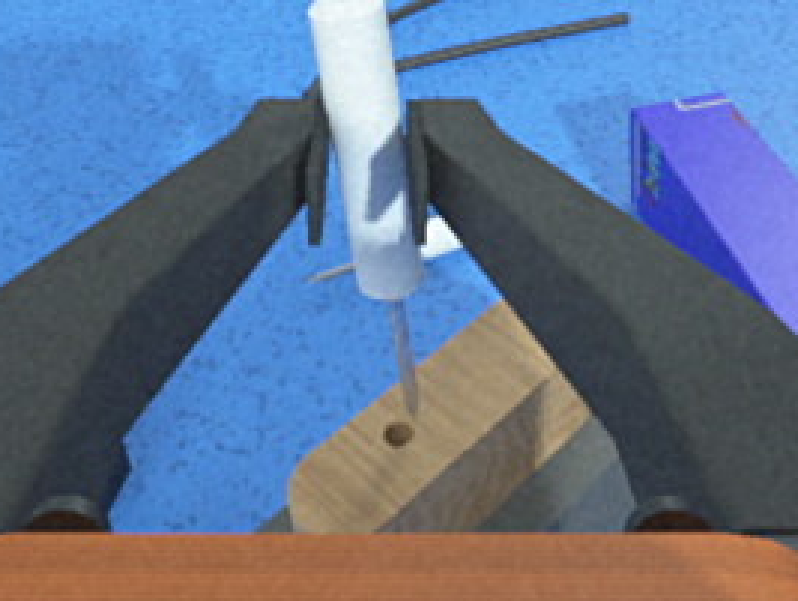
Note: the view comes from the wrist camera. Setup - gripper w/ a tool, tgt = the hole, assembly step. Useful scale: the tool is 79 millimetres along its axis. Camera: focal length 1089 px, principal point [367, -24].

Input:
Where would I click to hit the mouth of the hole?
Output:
[398, 433]

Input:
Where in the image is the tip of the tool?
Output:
[415, 419]

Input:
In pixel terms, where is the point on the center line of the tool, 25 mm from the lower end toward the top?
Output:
[394, 298]

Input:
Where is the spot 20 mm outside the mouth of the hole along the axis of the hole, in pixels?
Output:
[386, 346]

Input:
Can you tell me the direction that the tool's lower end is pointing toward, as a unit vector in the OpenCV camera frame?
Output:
[0.15, 0.93, 0.34]

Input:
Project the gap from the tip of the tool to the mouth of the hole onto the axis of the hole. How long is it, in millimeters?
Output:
1.7 mm

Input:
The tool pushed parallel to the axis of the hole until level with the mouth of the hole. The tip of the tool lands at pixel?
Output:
[416, 426]

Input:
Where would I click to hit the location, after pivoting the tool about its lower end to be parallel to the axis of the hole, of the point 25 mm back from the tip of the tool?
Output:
[401, 308]

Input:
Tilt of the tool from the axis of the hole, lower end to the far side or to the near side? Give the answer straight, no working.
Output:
Near side

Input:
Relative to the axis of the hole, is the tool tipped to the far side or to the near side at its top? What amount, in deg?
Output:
Far side, 6.2 degrees

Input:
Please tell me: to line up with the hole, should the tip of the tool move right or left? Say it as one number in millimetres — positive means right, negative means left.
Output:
-3.2

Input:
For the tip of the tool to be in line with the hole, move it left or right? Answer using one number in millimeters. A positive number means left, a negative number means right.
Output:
3.2

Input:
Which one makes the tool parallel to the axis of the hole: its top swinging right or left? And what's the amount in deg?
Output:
Right, 2.0 degrees
